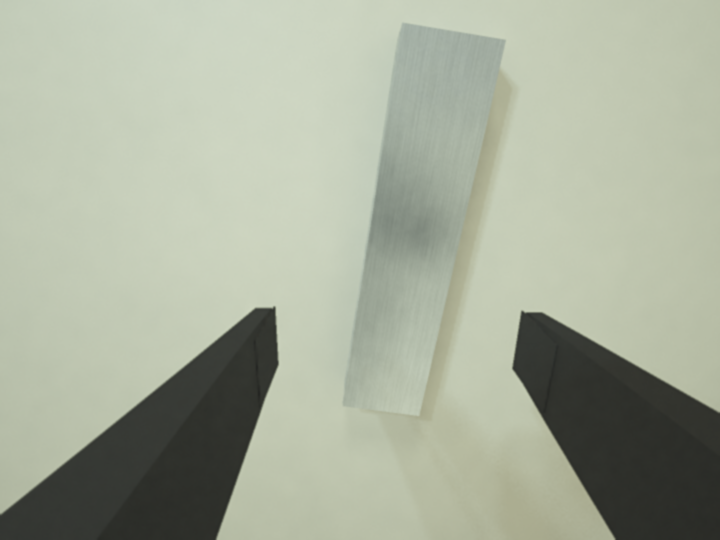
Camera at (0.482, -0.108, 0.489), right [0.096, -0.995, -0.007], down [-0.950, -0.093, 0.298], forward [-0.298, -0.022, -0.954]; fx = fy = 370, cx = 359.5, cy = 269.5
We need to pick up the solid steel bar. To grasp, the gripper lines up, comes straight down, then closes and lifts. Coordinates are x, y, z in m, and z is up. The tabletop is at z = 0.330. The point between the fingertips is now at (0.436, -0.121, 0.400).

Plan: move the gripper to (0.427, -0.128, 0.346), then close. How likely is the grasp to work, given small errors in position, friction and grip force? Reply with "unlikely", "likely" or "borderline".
borderline

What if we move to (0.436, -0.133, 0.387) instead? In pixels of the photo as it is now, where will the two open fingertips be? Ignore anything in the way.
(325, 318) and (537, 322)

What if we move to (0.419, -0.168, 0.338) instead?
(411, 315) and (556, 317)

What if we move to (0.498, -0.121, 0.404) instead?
(281, 79) and (589, 84)

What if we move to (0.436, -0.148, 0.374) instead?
(374, 306) and (564, 310)
